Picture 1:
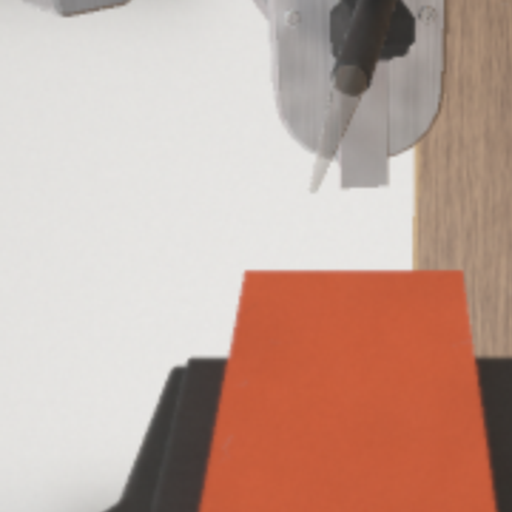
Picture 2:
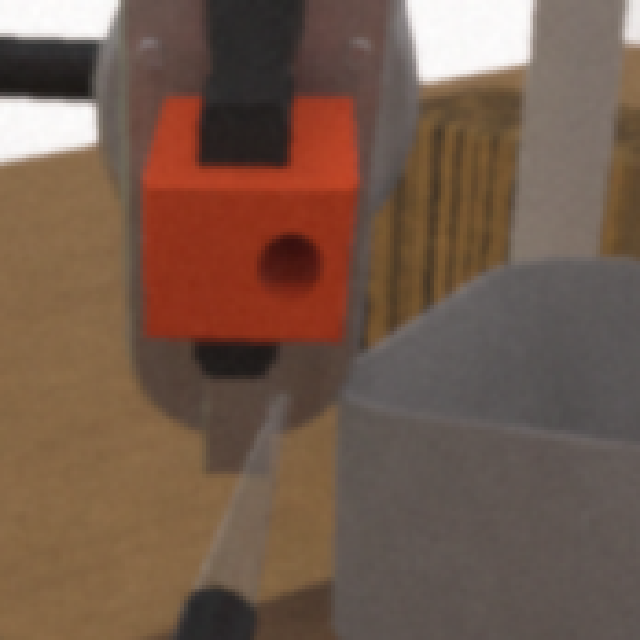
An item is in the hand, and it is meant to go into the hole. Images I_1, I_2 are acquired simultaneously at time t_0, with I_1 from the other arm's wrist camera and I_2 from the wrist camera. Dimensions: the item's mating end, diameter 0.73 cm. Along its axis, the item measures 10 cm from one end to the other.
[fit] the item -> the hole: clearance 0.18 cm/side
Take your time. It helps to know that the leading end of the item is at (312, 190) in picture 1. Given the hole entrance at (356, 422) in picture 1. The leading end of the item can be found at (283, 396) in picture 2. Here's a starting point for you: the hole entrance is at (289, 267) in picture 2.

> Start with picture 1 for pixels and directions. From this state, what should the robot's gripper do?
Tilt the item's tail end 9 deg left and 9 deg away from the camera, pivoting on its tip. Move the item 8.8 mm right. Then push it straight in.
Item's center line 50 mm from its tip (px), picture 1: (358, 56)
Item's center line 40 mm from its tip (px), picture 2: (220, 612)
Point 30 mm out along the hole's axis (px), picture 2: (286, 344)
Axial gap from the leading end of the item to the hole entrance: 65.8 mm
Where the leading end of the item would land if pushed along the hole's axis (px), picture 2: (290, 211)
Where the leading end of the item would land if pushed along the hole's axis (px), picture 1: (291, 419)
